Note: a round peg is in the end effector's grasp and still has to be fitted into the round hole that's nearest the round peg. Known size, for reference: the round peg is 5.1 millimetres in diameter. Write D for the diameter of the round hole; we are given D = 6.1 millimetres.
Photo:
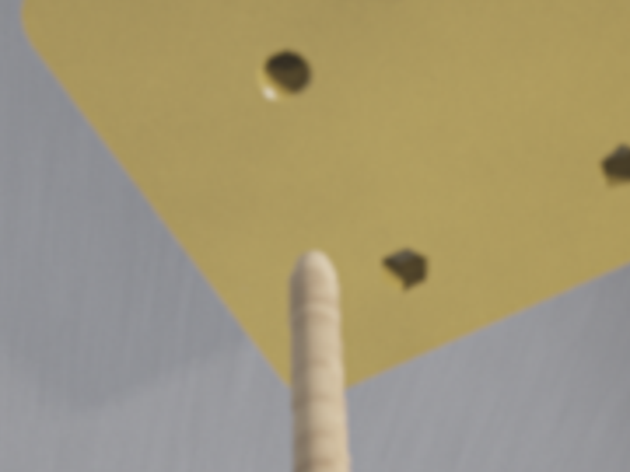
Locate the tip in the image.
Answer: (311, 264)
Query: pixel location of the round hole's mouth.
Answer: (285, 75)
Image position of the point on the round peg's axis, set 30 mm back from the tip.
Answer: (319, 453)
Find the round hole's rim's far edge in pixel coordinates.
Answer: (286, 98)
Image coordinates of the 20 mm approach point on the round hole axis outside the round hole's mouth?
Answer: (287, 159)
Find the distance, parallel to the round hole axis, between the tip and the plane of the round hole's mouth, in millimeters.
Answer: 40.9 mm
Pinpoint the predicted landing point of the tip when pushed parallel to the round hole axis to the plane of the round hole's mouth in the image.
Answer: (304, 77)
